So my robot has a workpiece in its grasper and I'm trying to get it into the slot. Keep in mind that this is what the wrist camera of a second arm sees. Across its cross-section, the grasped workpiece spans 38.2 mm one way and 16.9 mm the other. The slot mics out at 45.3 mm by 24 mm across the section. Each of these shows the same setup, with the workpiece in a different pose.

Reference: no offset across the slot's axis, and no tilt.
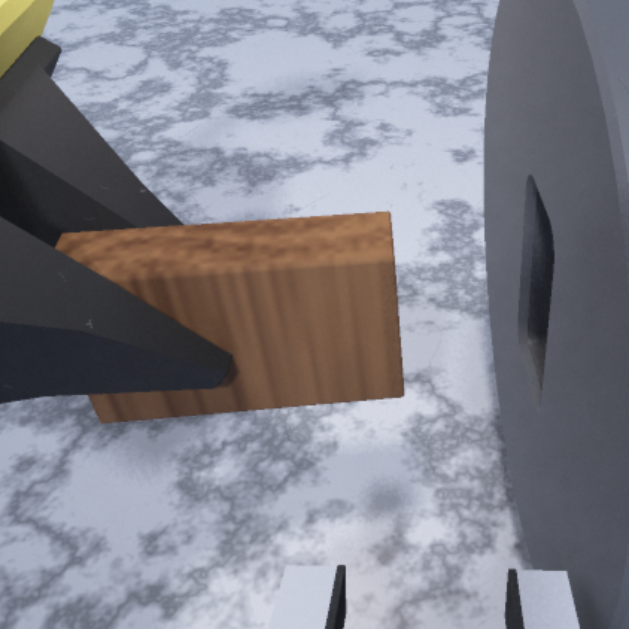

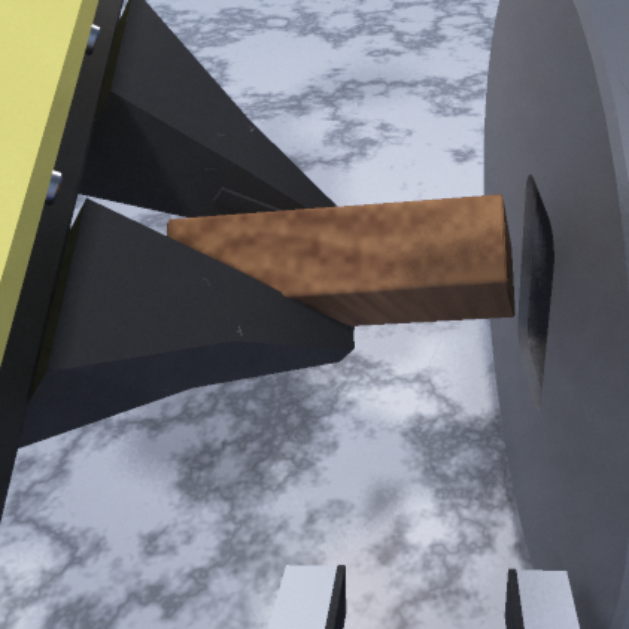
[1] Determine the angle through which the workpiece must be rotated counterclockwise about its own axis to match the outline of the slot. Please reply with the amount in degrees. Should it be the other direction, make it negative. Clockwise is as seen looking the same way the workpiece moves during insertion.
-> 40
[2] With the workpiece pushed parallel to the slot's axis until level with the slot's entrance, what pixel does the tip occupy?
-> (536, 260)
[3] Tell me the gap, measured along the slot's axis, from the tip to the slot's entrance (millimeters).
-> 5.5

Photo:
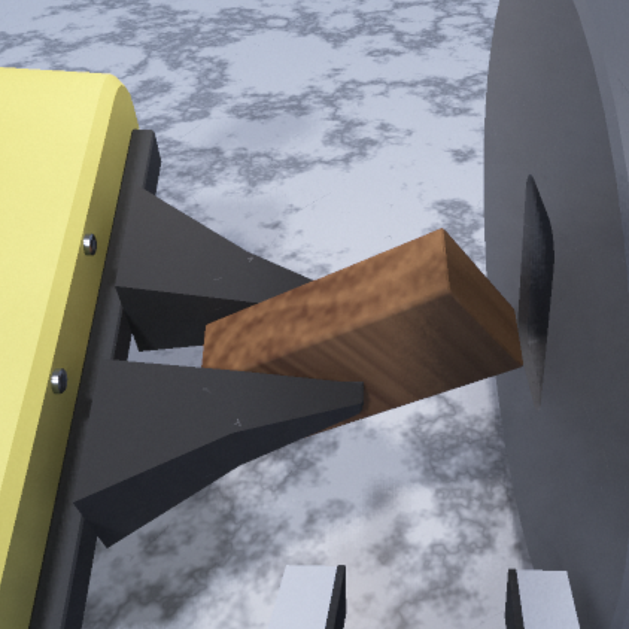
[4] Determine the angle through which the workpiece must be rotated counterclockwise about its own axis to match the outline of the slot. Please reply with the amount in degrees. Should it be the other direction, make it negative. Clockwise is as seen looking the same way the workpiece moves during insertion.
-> 16
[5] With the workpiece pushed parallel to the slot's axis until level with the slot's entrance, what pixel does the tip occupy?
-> (527, 297)
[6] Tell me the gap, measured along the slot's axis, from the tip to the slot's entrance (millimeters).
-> 9.3

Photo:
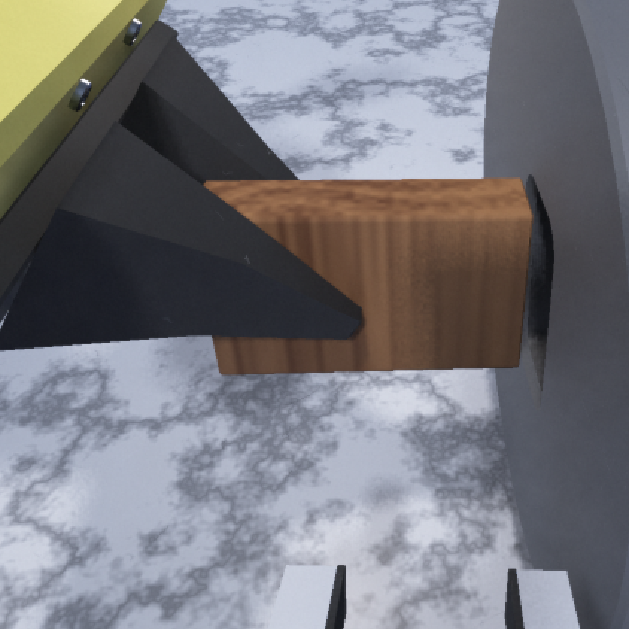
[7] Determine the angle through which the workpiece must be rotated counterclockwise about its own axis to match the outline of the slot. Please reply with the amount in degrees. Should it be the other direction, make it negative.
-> -4
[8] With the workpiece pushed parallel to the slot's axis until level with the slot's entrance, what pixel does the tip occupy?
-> (531, 274)
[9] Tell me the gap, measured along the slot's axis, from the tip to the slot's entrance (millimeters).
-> 2.4

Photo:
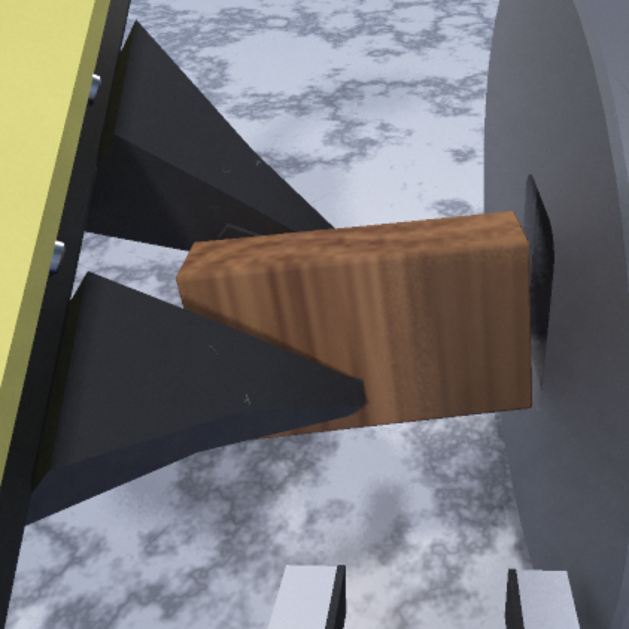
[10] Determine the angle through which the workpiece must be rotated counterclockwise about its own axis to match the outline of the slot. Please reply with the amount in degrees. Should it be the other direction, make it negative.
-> -12
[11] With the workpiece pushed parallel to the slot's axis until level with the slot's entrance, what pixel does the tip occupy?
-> (539, 309)
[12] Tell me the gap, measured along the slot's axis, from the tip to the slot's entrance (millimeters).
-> 3.3

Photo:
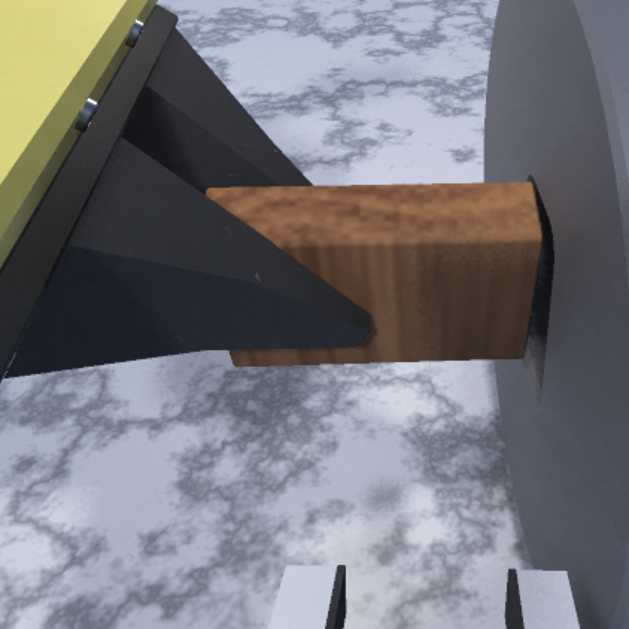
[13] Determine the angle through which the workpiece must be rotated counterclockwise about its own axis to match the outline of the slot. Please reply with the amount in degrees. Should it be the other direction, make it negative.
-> 10
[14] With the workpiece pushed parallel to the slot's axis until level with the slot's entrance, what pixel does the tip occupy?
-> (532, 274)
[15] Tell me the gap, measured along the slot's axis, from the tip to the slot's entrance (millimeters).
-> 0.8

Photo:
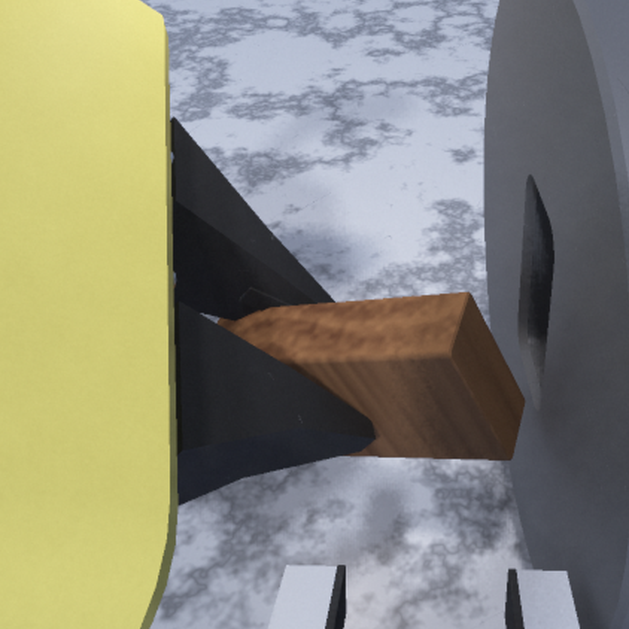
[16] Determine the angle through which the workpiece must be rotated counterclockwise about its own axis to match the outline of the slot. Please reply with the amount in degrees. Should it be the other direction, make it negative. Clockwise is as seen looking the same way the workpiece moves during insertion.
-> 7
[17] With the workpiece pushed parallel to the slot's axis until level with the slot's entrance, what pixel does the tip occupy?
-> (540, 375)
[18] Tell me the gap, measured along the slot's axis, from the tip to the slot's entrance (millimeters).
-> 10.4
